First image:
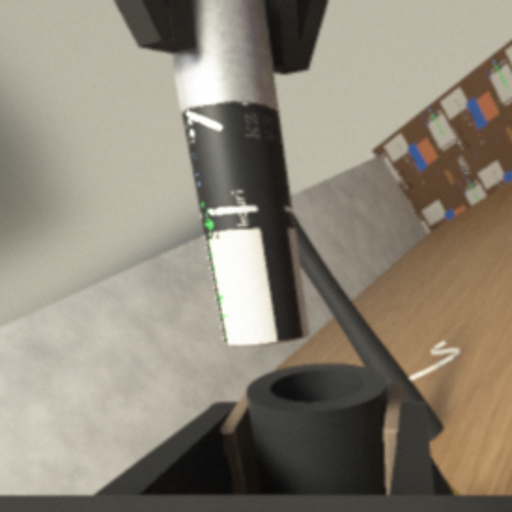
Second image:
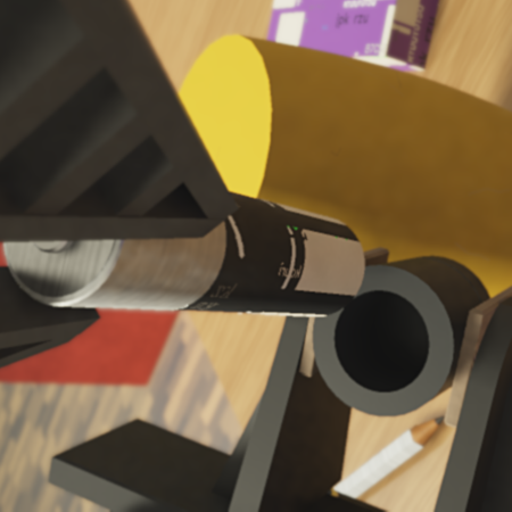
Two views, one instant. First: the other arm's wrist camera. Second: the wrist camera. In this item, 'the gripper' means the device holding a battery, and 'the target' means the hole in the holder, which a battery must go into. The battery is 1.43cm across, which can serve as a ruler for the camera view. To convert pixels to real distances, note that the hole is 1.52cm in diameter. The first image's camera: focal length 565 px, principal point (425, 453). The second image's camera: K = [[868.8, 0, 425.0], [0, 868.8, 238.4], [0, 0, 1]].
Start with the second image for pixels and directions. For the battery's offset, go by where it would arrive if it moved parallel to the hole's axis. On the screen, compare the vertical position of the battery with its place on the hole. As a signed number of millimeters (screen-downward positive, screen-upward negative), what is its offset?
-12.8 mm
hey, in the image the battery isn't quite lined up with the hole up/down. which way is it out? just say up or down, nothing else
up
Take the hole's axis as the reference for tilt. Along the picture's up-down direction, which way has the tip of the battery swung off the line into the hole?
Downward
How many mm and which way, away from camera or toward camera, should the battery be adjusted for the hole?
3.8 mm toward the camera.
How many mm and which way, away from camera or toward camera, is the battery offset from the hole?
3.8 mm away from the camera.
